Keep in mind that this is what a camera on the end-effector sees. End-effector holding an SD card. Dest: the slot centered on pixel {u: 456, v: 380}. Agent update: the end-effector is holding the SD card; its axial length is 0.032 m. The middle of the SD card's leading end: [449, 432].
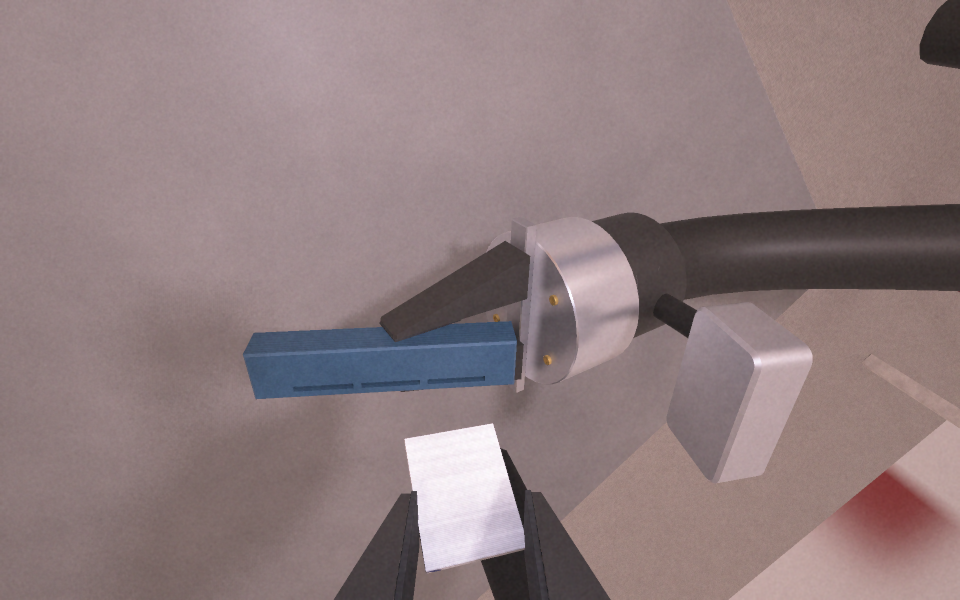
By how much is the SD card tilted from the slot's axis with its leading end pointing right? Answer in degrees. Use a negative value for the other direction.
-8
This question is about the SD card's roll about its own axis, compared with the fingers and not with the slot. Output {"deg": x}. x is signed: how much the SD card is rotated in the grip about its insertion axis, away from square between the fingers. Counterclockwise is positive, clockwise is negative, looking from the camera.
{"deg": -6}
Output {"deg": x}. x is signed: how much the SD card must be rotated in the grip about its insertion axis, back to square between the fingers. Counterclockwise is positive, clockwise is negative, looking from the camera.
{"deg": 6}
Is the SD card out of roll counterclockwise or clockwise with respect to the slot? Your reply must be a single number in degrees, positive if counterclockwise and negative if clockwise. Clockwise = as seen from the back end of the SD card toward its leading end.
-3
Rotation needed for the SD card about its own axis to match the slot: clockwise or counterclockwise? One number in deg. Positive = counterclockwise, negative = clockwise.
+3
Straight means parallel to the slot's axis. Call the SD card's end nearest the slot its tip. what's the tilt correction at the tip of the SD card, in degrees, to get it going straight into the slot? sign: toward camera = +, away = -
-19°
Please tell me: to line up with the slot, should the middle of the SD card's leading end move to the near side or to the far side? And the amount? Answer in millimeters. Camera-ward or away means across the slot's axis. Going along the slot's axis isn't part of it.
Far side, 40 mm
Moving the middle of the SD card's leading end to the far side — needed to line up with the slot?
Yes
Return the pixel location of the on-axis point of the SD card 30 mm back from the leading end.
[476, 550]
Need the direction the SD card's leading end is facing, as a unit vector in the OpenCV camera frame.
[-0.24, -0.74, 0.63]
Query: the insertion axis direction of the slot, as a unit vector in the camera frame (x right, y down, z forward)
[-0.10, -0.51, 0.86]
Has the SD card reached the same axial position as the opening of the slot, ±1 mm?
No
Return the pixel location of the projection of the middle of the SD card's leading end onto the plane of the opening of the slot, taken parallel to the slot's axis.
[440, 301]
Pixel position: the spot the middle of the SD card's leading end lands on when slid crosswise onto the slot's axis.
[470, 523]
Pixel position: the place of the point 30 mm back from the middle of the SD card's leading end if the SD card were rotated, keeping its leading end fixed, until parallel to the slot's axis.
[456, 534]
